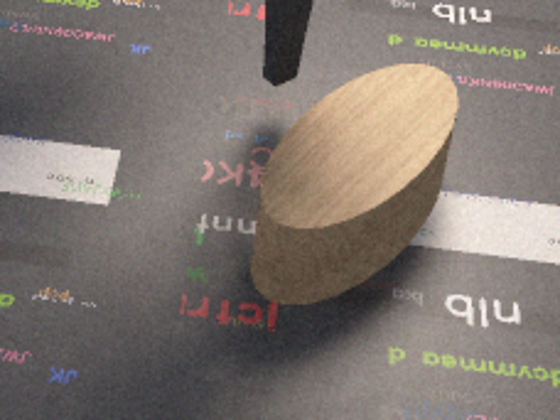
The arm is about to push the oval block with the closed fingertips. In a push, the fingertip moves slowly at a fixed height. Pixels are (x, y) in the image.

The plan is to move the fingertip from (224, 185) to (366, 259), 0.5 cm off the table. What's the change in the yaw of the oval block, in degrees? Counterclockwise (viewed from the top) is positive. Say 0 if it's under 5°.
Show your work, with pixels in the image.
In the image, it goes mostly right.
The center of mass is at (357, 177). Projected to the push's height, it's at (352, 204).
The push's line passes below the center of mass.
Pushing right, below the center of mass, turns it counterclockwise.
Answer: 43
